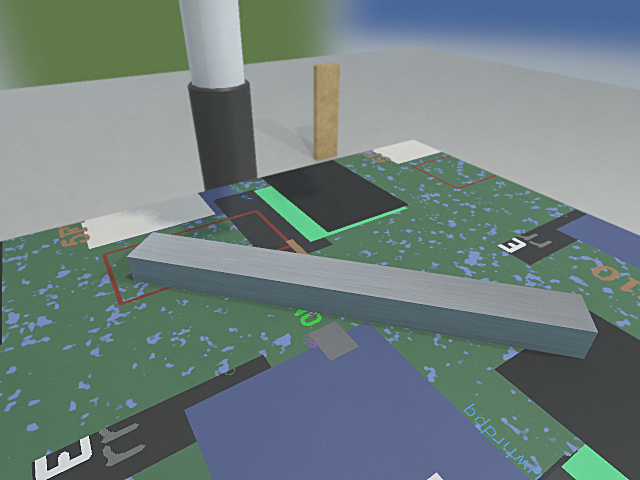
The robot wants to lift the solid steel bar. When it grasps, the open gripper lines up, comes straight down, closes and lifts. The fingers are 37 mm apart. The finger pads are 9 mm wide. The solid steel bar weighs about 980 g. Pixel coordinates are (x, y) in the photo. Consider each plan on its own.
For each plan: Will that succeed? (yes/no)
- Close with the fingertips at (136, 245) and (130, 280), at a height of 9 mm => no
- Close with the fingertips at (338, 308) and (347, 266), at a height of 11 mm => yes
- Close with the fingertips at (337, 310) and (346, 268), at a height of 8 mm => yes
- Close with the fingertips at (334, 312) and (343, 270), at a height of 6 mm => yes
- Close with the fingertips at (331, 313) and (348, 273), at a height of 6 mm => yes
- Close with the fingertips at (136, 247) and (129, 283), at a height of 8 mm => no
